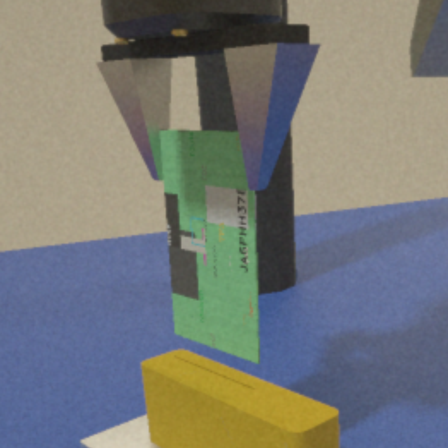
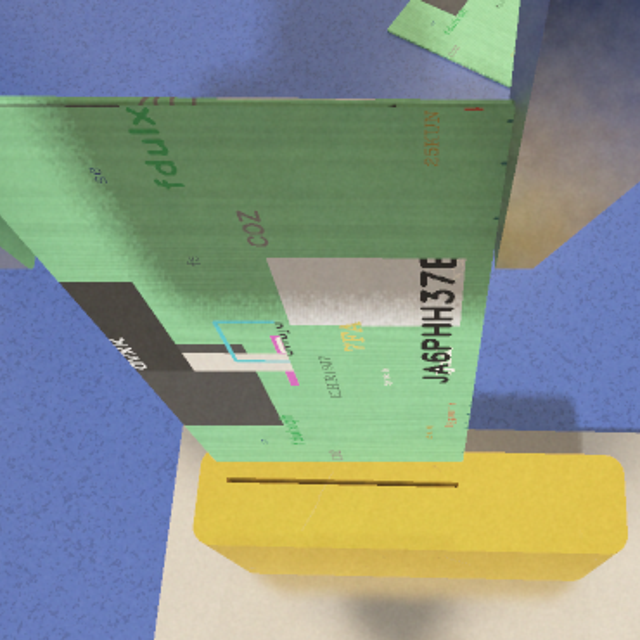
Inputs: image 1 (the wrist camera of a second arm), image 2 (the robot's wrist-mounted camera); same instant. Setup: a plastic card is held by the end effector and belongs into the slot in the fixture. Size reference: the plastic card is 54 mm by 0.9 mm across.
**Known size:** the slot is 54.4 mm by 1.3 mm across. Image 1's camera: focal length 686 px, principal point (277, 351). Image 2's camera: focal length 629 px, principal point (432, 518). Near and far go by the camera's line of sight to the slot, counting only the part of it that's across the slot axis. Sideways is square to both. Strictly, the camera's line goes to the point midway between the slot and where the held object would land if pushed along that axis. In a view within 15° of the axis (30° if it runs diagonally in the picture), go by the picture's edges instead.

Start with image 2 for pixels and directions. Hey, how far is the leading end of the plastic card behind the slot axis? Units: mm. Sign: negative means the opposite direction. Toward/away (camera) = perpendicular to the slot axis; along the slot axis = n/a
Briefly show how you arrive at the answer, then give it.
Image 2: tip at (339, 460), slot at (342, 482)
Image 1: tip at (214, 348), slot at (212, 371)
Let g be the gap along the axis, d the offset away from image 2's camera, and s the offset to the right in image 2
s ≈ 1.4 mm
In image 2 it looks 4.6 mm out along the axis: 0.34 g + 0.94 d - 0.01 s = 4.6
In image 1 it looks 9.7 mm out along the axis: 0.93 g + 0.33 d - 0.18 s = 9.7
Solving: g = 10.3 mm, d = 1.2 mm
Final answer: 1.2
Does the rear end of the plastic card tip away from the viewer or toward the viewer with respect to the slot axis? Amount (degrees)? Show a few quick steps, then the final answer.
Tip at (339, 460)
50 mm back along its center line: (293, 331)
If it were straight, that would be at (289, 338)
The difference has a component of 5.8 px away from the viewer
At about 6.21 px/mm, that's 5.8 / 6.21 = 0.9 mm
Its rear end leans asin(0.9 / 50) = 1° that way, so its tip points toward the viewer
Final answer: 1° away
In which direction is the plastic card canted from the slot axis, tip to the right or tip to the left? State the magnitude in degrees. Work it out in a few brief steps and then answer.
Tip at (339, 460)
50 mm back along its center line: (293, 331)
If it were straight, that would be at (289, 338)
The difference has a component of 5.9 px to the right
At about 7.03 px/mm, that's 5.9 / 7.03 = 0.8 mm
Its rear end leans asin(0.8 / 50) = 1° that way, so its tip points to the left
Final answer: 1° left
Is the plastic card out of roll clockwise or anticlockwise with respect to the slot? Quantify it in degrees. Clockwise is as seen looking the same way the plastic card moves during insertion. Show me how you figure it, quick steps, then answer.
Across its tip, its midline runs from (222, 459) to (456, 460)
Matched to the slot, that would run from (222, 457) to (456, 463)
So it's rolled about 1° anticlockwise
Final answer: 1° anticlockwise
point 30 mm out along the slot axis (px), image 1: (206, 303)
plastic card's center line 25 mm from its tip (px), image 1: (211, 289)
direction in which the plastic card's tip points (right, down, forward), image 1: [0.02, 0.94, 0.35]
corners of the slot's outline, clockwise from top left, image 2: (231, 477), (453, 482), (453, 487), (230, 482)
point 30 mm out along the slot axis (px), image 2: (320, 432)
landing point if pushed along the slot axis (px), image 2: (346, 475)
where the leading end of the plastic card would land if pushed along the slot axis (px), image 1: (216, 371)
